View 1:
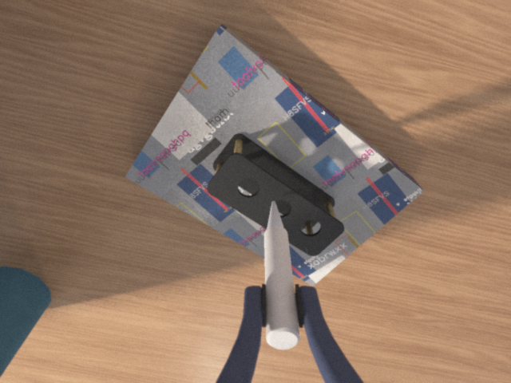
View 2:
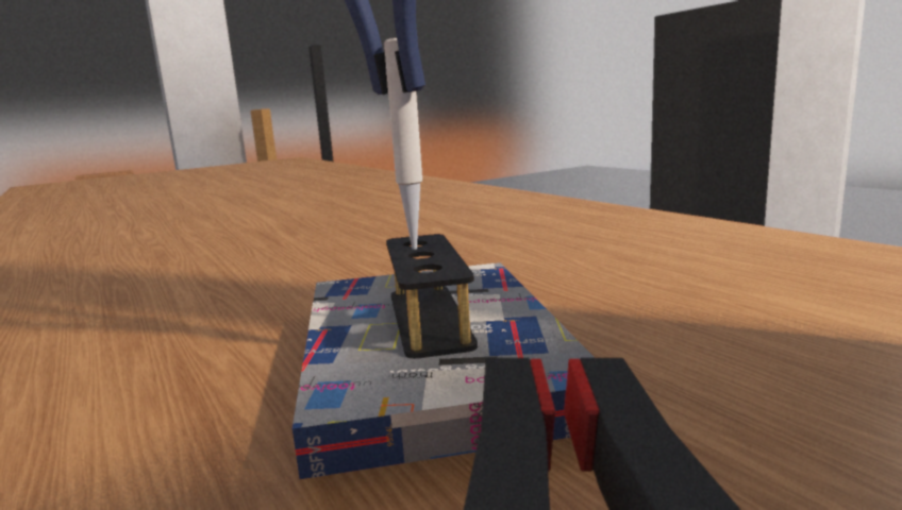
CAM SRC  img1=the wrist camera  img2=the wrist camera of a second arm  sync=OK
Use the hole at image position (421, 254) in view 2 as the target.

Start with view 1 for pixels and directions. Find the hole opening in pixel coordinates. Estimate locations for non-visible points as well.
(280, 209)

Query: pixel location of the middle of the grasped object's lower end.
(273, 202)

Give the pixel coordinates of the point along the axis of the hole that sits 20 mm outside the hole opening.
(282, 227)

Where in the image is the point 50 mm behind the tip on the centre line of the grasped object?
(277, 256)

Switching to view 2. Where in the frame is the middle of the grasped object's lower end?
(414, 248)

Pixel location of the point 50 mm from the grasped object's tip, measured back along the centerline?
(406, 145)

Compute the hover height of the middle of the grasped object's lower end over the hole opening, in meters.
0.006 m

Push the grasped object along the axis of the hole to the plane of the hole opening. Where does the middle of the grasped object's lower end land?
(415, 260)

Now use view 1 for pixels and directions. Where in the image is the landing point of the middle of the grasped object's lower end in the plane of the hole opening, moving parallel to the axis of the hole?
(273, 197)

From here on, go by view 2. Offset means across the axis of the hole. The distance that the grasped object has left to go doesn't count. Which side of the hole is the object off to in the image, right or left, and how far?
Left, 3 mm

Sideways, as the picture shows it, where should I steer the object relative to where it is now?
Further right

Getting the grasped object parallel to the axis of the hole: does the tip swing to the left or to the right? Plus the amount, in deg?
0°

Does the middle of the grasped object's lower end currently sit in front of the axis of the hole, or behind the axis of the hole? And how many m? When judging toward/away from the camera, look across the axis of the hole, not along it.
In front, 0.010 m

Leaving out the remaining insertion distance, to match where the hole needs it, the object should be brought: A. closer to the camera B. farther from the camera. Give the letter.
B

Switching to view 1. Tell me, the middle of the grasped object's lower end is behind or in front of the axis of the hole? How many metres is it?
In front, 0.009 m
